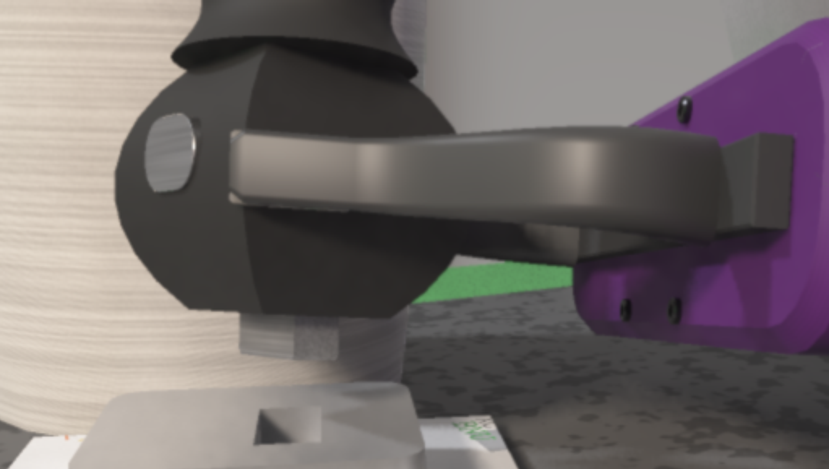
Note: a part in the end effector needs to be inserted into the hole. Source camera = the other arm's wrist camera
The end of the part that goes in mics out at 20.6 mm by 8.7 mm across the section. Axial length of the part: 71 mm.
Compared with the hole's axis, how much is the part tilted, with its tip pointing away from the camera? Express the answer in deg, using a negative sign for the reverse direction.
-10
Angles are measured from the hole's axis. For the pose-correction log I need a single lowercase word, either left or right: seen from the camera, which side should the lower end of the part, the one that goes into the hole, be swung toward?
right
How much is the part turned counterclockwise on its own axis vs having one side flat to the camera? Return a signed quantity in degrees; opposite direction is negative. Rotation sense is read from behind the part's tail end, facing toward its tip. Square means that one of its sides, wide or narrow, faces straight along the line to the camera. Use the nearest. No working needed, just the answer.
+28
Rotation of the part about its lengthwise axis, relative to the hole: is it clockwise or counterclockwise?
Counterclockwise
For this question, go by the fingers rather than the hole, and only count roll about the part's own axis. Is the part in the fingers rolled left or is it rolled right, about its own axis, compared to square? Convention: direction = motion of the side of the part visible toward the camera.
Right
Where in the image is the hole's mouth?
[289, 424]
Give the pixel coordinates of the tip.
[287, 357]
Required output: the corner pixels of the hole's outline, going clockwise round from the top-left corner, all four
[259, 408], [321, 406], [321, 441], [253, 445]
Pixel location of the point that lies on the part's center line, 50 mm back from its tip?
[294, 79]
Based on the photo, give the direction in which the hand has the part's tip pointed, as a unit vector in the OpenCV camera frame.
[-0.05, 1.00, 0.06]
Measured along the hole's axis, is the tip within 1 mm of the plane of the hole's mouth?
No
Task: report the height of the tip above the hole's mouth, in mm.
12.8 mm
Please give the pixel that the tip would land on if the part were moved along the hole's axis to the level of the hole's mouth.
[290, 424]
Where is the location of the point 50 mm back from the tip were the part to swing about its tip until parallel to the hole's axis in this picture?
[272, 72]
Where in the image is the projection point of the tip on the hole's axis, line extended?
[285, 357]
